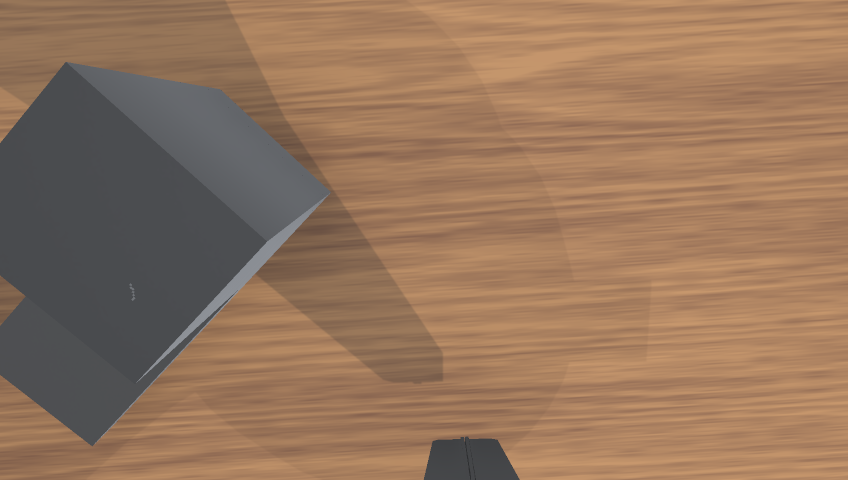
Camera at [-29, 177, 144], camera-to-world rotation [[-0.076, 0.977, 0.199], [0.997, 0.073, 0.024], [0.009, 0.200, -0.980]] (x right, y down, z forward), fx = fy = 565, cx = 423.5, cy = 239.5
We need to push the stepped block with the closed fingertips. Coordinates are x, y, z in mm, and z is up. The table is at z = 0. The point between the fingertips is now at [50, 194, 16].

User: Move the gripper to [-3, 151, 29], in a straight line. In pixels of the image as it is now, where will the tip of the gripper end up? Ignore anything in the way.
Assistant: [286, 239]

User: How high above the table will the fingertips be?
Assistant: 29 mm

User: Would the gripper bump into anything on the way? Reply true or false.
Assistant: true
